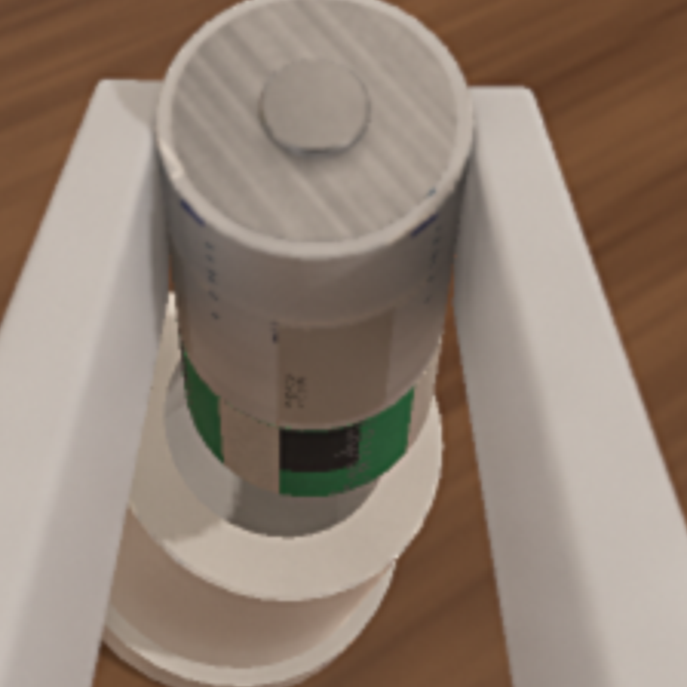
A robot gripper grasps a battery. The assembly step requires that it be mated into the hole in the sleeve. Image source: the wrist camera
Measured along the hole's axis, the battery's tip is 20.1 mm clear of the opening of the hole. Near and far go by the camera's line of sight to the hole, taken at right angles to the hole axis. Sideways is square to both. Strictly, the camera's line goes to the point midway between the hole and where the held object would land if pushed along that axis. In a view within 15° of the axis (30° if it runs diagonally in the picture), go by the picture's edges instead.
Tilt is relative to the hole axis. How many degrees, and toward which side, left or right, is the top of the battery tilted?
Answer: 11.5 degrees, left

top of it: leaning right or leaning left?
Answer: left

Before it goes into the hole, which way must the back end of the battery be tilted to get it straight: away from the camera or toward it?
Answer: The back end must be tilted 6.4° away from the camera.

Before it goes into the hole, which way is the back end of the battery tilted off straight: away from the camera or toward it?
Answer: The back end is tilted 6.4° toward the camera.

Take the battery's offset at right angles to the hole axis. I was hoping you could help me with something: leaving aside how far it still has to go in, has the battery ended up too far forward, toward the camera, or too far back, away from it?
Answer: forward
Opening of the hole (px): [278, 420]
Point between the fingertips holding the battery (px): [313, 192]
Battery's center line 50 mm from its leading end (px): [314, 112]
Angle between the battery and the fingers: 53.1°
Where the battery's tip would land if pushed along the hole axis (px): [267, 449]
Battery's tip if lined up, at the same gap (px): [320, 343]
